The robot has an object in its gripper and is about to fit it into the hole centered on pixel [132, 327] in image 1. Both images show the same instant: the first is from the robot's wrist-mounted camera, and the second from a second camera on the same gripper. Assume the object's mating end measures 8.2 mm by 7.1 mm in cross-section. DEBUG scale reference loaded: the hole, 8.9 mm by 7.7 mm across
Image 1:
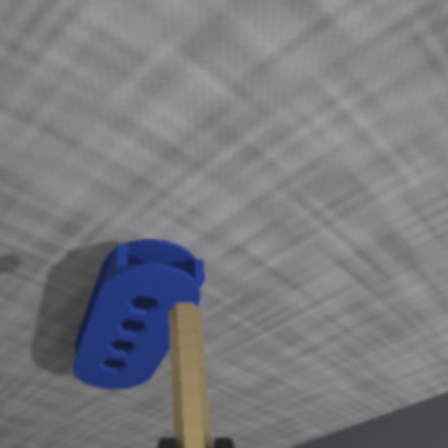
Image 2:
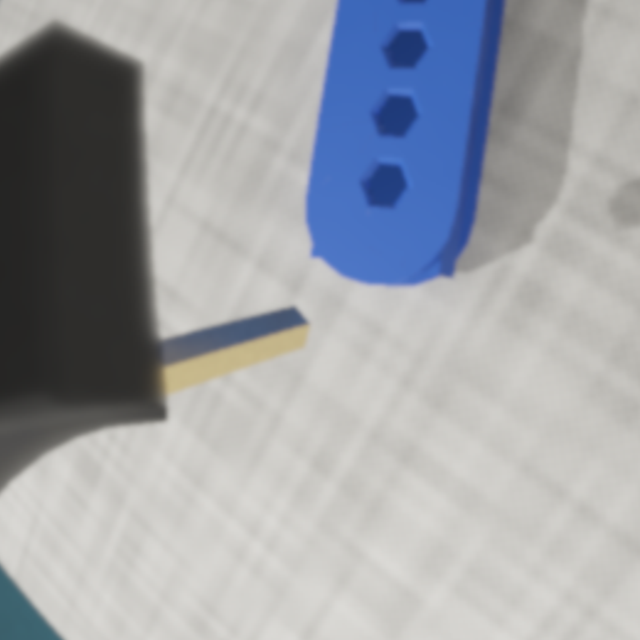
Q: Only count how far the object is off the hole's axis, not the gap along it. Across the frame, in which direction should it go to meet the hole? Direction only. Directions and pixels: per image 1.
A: left
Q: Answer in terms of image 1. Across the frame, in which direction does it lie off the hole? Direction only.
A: right
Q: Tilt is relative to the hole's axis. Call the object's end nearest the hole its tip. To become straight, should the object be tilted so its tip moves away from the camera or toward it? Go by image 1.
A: It should be tilted so its tip moves toward the camera.
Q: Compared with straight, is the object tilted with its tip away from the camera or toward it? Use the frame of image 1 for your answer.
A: It's tilted with its tip away from the camera.
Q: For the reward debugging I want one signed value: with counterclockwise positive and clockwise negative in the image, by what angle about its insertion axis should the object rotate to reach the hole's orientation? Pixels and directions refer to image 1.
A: -20°
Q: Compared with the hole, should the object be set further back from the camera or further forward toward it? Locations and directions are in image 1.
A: Further back
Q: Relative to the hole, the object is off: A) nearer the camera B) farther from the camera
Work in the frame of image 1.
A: A
